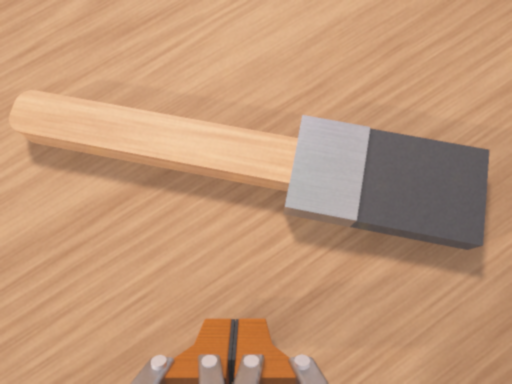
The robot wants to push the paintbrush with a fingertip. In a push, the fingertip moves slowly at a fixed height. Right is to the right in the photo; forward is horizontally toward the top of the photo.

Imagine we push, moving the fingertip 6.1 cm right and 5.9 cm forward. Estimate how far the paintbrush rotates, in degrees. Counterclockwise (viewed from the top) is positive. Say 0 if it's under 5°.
16

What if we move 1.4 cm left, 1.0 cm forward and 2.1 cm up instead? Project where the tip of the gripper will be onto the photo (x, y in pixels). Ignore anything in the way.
[187, 302]

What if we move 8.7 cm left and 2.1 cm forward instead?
[0, 271]

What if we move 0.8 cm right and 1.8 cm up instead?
[257, 333]
